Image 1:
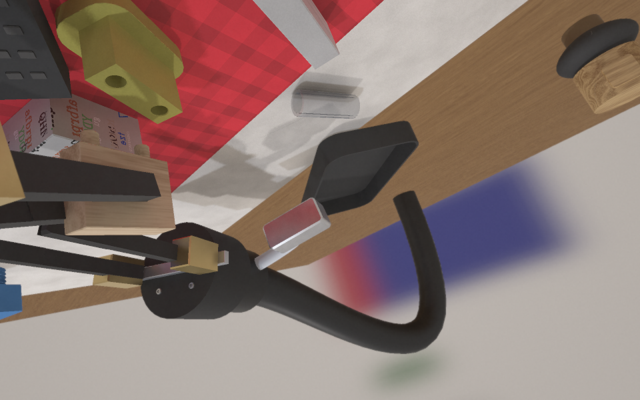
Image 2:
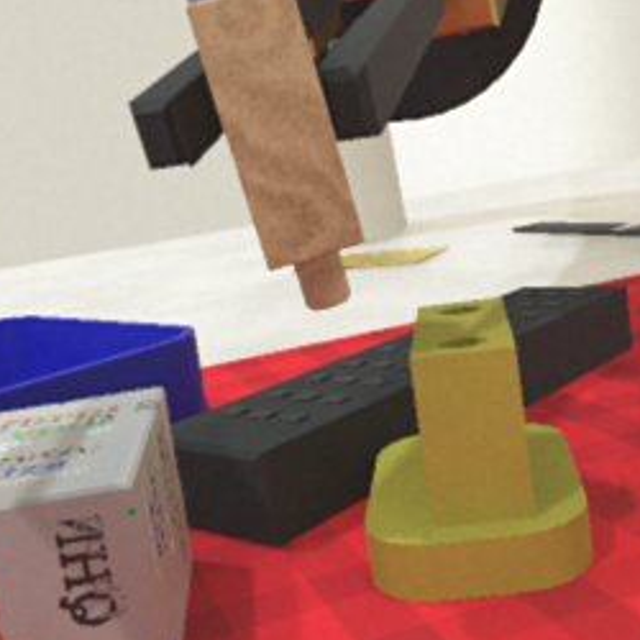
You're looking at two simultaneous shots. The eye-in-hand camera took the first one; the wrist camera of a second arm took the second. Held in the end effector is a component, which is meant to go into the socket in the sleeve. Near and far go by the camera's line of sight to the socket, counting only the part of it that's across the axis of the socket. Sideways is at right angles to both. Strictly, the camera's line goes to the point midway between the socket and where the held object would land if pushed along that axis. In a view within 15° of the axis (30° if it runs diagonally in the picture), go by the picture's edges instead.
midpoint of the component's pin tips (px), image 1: (117, 139)
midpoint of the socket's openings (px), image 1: (139, 97)
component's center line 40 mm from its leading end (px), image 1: (125, 221)
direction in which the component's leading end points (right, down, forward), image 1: [-0.21, -0.96, 0.18]
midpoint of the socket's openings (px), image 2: (460, 324)
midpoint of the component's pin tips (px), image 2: (322, 286)
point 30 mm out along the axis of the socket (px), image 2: (437, 141)
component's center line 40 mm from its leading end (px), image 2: (246, 36)
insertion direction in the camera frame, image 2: [0.14, 0.98, 0.15]
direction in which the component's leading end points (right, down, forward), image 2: [0.27, 0.94, 0.22]
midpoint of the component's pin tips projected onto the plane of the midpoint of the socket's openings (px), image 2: (332, 348)
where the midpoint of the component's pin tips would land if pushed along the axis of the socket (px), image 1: (114, 122)
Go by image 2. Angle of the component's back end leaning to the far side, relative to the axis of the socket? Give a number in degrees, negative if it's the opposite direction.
-4
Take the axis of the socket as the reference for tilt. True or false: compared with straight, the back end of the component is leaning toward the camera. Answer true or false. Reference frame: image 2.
true
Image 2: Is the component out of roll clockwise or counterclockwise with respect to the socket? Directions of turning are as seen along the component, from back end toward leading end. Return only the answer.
counterclockwise
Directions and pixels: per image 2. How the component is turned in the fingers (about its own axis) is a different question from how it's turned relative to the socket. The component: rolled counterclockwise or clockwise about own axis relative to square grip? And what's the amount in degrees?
counterclockwise, 21 degrees
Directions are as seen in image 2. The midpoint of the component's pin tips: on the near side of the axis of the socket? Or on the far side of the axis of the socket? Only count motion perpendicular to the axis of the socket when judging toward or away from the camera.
near side
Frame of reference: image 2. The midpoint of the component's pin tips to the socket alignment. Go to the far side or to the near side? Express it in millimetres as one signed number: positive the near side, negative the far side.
-4.9
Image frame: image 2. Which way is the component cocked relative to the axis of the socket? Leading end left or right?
right
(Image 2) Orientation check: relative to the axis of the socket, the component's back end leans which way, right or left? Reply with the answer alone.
left
